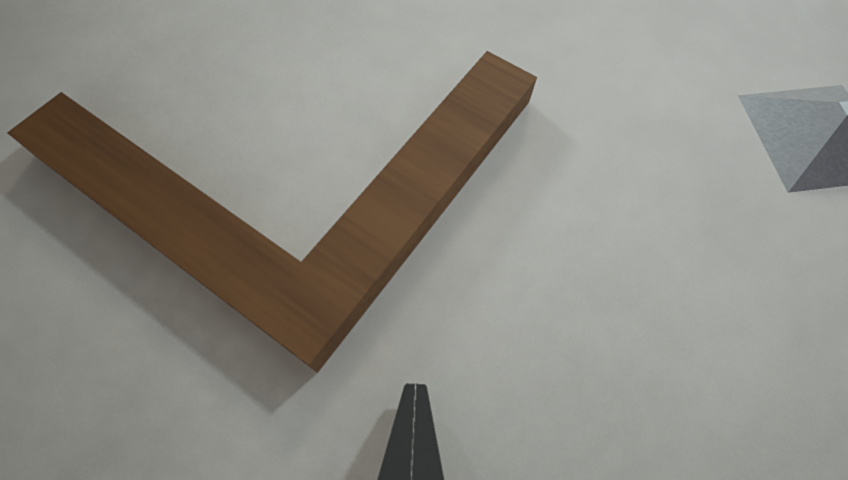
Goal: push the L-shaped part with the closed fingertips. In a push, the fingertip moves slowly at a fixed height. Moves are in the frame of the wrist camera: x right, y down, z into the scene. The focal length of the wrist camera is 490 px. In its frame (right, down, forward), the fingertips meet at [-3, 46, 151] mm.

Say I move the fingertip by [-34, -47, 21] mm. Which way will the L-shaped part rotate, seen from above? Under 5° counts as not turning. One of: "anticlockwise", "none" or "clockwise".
none

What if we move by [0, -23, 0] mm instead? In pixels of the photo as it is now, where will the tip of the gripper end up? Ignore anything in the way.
[415, 314]

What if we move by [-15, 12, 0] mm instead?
[367, 428]

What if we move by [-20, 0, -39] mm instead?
[324, 441]

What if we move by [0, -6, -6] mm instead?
[415, 373]
